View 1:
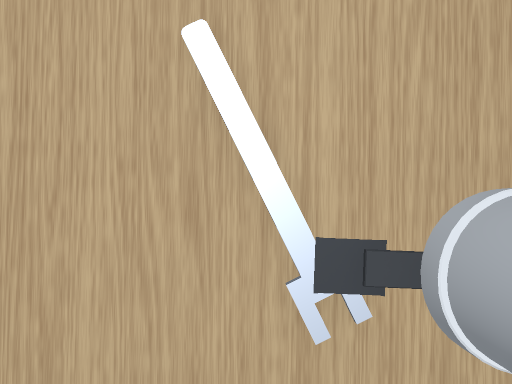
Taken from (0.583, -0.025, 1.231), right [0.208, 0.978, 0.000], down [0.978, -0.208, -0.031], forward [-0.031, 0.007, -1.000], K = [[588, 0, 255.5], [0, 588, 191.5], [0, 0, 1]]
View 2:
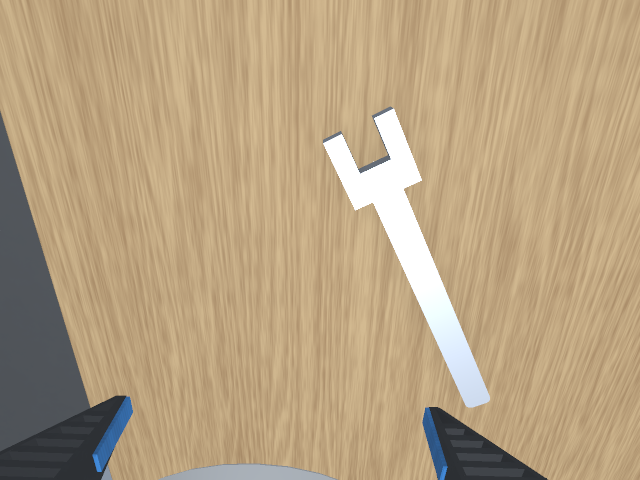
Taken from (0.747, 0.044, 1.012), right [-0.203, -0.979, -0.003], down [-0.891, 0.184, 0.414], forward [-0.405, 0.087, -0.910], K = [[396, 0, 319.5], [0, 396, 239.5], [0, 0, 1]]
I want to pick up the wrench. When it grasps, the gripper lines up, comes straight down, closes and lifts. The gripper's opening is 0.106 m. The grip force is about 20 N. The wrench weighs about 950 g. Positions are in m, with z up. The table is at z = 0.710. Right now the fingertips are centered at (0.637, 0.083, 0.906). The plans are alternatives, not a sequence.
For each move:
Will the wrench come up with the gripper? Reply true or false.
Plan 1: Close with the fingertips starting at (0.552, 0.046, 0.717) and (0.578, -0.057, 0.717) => true
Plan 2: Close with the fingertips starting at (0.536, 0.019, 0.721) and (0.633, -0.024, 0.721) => false
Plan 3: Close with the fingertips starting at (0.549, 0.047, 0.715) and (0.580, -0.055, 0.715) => true
